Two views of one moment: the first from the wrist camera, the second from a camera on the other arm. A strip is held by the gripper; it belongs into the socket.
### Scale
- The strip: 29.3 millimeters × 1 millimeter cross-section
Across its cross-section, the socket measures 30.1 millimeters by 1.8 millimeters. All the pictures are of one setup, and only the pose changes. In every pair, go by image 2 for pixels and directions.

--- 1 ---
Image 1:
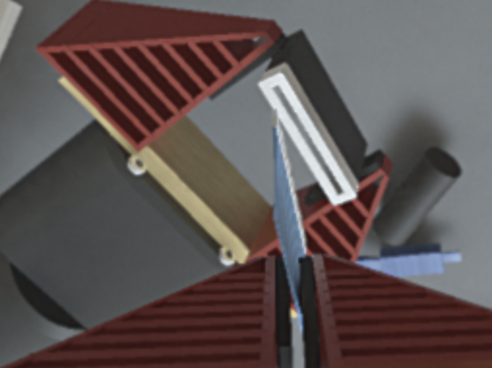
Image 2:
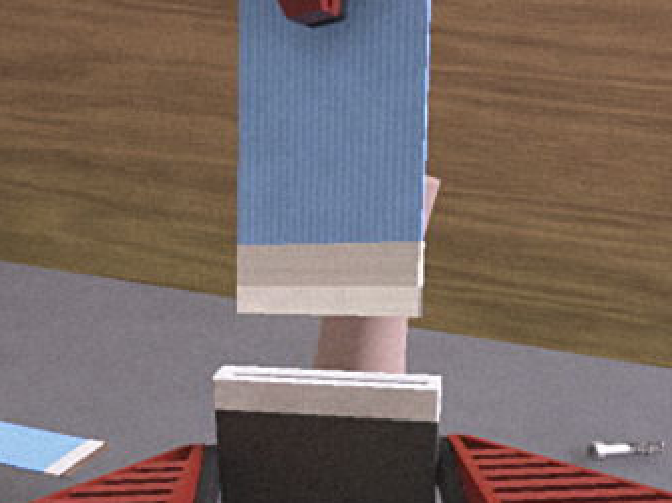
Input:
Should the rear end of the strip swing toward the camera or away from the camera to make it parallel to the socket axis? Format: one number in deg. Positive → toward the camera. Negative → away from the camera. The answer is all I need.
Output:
15

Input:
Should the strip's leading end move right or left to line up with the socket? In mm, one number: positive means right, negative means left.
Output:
0.3

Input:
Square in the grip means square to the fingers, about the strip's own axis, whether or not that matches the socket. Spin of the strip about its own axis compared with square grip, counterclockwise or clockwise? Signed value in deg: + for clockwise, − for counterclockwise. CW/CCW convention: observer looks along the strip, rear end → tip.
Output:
-10

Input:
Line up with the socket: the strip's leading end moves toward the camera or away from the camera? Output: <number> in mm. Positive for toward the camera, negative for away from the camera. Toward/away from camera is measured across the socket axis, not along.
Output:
-2.9
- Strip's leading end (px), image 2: [324, 314]
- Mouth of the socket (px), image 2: [327, 377]

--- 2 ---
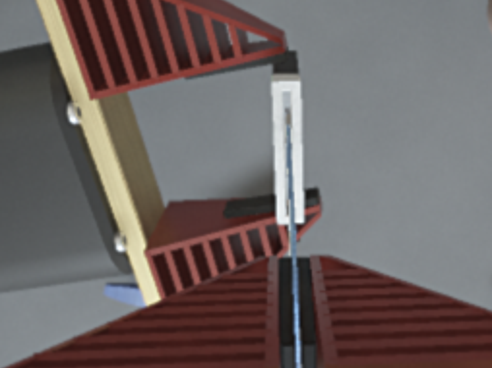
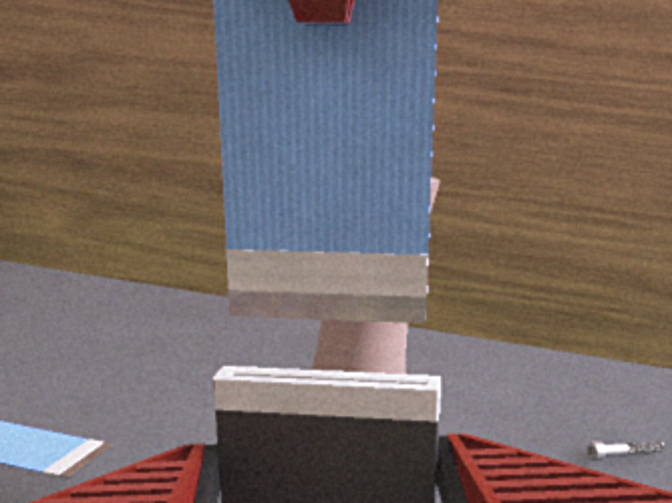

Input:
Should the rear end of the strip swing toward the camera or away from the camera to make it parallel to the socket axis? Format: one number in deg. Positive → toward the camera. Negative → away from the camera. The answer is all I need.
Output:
0

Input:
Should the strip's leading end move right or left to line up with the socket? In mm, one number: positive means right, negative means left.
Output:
0.0

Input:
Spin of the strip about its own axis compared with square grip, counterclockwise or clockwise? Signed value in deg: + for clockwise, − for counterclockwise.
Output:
0

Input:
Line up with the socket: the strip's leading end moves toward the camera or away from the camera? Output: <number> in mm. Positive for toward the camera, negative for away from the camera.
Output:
0.0
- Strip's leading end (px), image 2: [326, 318]
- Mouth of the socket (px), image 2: [327, 377]

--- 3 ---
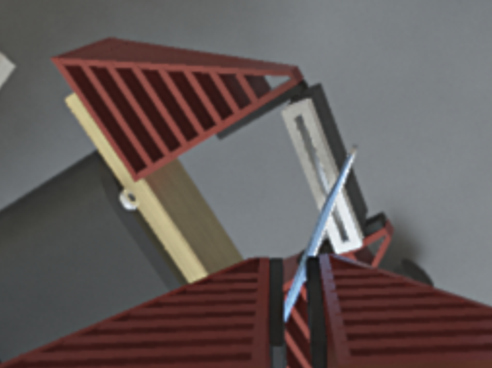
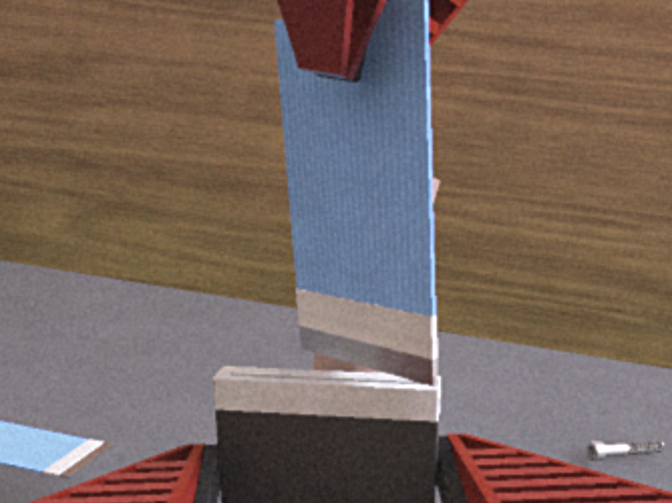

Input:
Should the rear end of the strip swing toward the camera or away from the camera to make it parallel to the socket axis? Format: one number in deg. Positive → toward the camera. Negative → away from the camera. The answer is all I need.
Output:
1

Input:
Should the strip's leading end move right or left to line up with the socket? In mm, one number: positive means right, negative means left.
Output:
-5.6

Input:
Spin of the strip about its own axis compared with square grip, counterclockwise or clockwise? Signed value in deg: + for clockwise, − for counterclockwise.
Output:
21

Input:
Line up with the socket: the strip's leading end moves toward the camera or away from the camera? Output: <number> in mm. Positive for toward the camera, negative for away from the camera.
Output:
-0.4
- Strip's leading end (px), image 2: [363, 365]
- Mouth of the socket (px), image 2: [327, 377]
